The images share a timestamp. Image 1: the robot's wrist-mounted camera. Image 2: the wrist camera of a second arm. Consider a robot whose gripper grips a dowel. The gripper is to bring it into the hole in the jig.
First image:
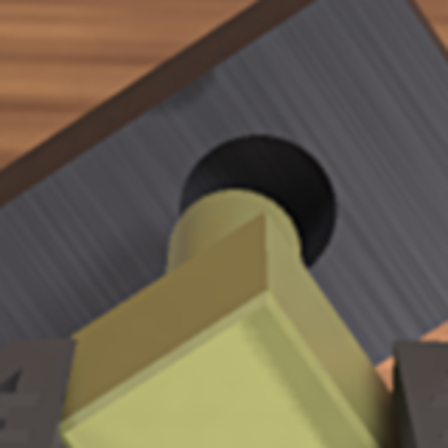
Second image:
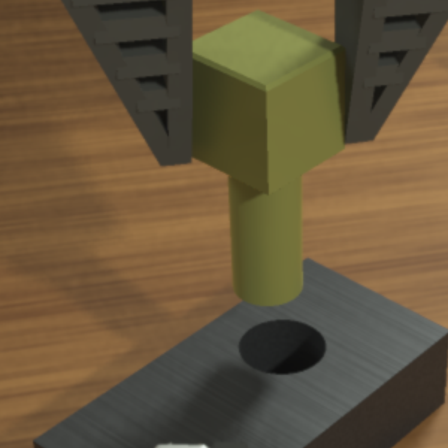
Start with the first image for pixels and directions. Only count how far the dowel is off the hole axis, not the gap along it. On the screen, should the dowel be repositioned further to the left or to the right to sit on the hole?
It should be repositioned further to the right.
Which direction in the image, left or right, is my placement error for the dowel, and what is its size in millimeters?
Left, 1.9 mm
